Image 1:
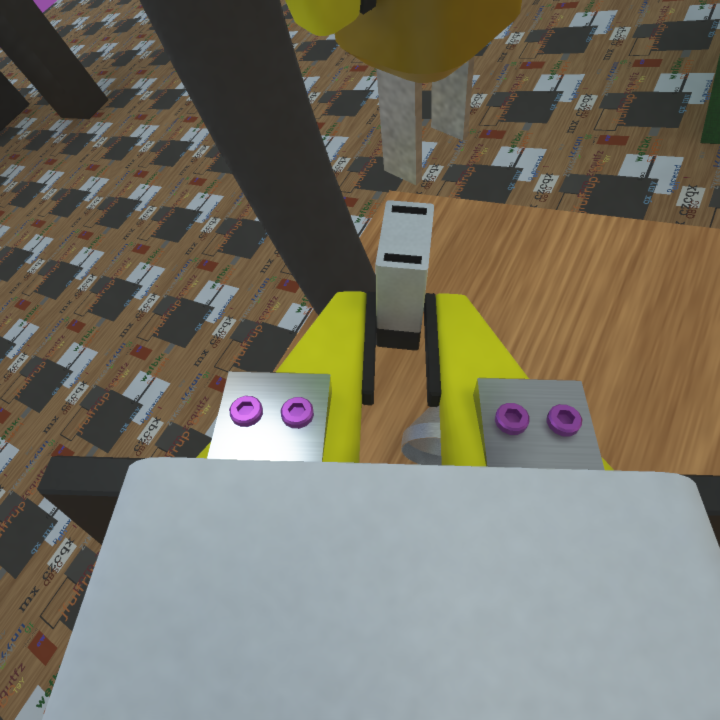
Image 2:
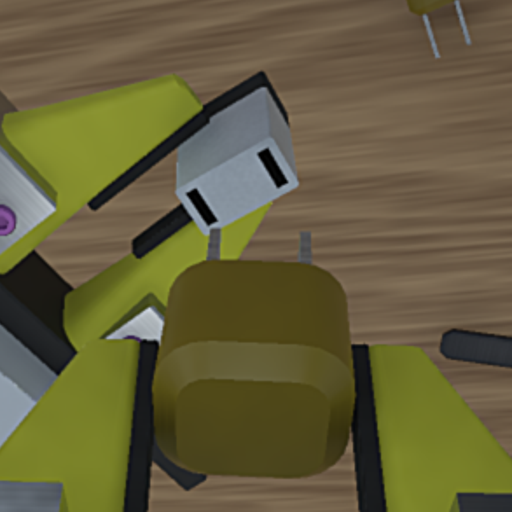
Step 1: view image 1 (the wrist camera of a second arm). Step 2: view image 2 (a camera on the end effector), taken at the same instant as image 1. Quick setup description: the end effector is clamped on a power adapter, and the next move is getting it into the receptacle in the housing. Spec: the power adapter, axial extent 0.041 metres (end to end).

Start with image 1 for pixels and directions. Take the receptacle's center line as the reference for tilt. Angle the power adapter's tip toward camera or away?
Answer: toward

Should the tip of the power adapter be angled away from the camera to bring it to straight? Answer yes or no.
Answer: no

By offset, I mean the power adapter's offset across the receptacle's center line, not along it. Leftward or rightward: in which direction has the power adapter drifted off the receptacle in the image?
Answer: Rightward

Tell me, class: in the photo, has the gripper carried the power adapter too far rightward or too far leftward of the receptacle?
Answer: It has carried it too far rightward.

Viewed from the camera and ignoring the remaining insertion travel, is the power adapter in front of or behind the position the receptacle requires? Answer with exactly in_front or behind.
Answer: behind

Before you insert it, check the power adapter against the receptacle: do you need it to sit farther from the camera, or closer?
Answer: Closer

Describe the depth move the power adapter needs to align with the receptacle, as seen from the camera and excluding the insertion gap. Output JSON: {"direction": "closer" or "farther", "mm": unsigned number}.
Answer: {"direction": "closer", "mm": 1.7}

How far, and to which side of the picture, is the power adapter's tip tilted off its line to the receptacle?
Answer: 4° to the right

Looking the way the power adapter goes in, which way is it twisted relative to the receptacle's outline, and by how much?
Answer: Clockwise, 32°

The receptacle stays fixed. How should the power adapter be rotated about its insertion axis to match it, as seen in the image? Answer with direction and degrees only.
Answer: counterclockwise 32 degrees
